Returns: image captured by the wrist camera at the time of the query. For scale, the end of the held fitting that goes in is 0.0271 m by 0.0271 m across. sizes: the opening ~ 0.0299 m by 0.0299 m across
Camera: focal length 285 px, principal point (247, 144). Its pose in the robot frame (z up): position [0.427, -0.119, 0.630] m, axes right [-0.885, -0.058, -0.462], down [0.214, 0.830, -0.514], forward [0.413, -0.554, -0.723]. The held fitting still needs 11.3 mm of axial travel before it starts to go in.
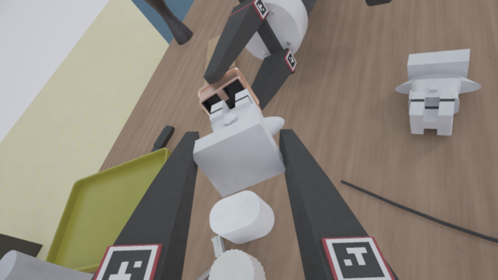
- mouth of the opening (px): (231, 107)
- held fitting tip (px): (238, 112)
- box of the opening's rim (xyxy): [205, 81, 257, 132]
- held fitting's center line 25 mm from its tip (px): (239, 130)
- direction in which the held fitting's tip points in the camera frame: [-0.04, -0.55, 0.83]
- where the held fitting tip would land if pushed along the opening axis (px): (236, 106)
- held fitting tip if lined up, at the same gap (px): (233, 113)

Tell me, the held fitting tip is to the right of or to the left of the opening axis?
right

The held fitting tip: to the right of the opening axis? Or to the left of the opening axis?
right

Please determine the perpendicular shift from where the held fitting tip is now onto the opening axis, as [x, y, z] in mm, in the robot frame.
[3.6, 1.2, 1.1]

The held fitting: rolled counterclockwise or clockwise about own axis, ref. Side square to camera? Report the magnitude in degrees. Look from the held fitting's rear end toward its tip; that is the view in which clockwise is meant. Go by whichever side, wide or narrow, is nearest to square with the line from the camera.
27° counterclockwise

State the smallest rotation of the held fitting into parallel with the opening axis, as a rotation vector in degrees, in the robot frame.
[1, -2, 7]

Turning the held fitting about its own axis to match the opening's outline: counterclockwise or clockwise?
counterclockwise

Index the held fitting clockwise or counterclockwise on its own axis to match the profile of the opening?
counterclockwise

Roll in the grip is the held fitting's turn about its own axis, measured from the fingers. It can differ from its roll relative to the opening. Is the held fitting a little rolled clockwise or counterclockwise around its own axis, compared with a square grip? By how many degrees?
26° counterclockwise

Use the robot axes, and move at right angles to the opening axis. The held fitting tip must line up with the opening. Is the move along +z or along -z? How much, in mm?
1.1 mm +z

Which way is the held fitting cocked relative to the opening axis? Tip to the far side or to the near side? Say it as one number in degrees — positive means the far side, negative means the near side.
-3

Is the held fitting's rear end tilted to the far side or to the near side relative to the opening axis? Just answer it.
far side

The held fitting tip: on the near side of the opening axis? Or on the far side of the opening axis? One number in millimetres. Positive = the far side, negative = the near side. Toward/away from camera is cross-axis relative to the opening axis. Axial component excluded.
-0.1

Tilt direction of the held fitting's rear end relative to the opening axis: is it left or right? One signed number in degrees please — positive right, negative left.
-7

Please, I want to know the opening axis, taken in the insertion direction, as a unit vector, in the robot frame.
[0.38, -0.87, -0.31]
